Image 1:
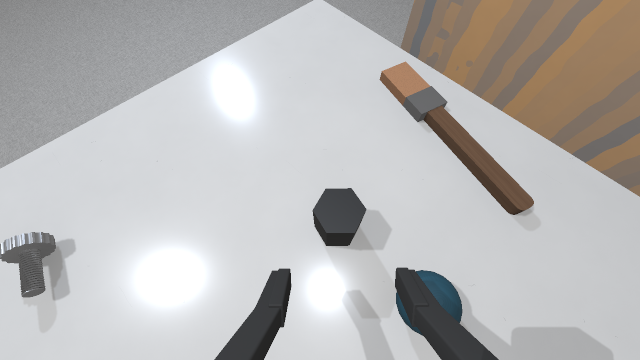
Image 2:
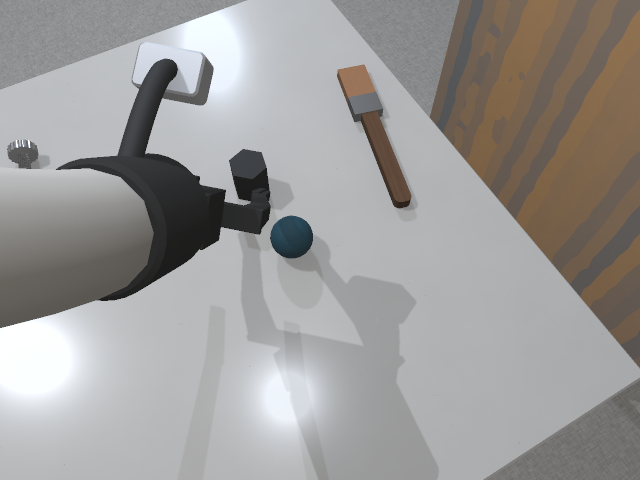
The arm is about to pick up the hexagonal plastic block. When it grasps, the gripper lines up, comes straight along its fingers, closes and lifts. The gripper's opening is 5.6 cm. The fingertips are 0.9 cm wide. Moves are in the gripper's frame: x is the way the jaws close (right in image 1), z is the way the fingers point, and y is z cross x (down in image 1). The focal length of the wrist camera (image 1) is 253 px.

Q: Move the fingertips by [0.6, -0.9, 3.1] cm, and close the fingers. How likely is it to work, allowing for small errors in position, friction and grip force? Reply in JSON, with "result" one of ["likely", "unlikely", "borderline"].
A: {"result": "unlikely"}

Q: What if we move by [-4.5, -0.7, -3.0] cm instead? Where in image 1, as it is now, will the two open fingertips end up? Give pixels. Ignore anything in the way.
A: [174, 308] and [307, 308]

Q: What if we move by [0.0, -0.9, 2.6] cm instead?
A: [295, 239] and [384, 238]
